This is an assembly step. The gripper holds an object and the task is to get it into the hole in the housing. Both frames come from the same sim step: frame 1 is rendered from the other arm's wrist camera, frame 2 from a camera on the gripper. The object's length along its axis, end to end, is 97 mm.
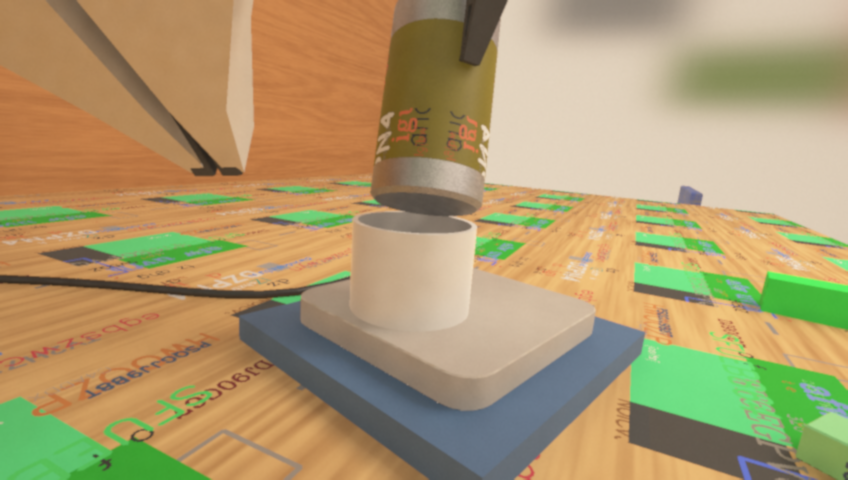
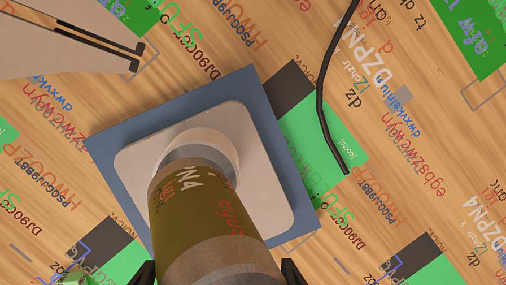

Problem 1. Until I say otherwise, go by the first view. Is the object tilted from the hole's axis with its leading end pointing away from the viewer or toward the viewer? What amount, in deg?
19.8° toward

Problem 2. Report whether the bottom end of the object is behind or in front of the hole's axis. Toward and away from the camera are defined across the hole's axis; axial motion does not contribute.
in front

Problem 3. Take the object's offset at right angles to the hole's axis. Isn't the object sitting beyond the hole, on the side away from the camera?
No

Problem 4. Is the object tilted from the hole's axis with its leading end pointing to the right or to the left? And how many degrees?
2.7° left

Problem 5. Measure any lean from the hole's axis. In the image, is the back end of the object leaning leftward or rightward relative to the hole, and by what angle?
Rightward, 2.7°
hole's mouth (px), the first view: (415,221)
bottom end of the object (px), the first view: (425,205)
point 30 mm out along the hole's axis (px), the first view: (420,149)
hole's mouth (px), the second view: (196,182)
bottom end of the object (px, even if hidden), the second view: (188,191)
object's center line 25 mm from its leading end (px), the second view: (197,217)
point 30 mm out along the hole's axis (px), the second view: (190,204)
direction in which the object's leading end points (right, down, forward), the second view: [-0.35, -0.40, 0.85]
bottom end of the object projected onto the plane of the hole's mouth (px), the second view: (190,186)
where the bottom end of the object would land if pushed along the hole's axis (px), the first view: (424,223)
